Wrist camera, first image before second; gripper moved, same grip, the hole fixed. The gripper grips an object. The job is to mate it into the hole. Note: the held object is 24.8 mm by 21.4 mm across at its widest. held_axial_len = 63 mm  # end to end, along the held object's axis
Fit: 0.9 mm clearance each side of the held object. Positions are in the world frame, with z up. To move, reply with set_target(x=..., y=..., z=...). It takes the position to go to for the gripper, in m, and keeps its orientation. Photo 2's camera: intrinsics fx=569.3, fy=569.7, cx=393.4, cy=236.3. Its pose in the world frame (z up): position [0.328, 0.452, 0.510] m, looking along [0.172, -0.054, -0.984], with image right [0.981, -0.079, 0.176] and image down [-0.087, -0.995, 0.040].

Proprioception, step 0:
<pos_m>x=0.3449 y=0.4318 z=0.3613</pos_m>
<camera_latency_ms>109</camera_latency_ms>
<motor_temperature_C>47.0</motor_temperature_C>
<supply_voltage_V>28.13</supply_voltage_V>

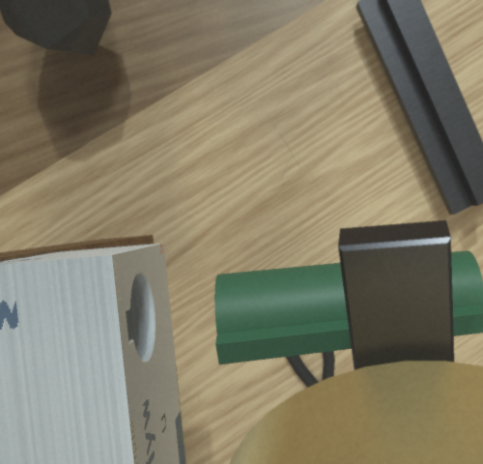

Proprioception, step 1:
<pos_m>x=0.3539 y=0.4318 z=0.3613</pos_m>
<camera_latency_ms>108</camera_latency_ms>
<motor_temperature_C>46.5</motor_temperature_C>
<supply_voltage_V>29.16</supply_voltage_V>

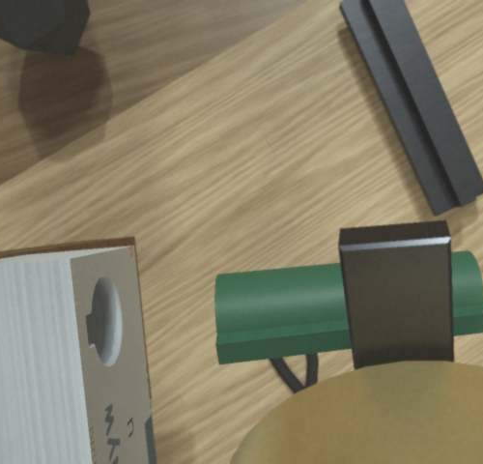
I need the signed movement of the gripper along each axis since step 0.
x=0.0090 y=0.0000 z=0.0000
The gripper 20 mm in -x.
set_target(x=0.3339, y=0.4318, z=0.3613)
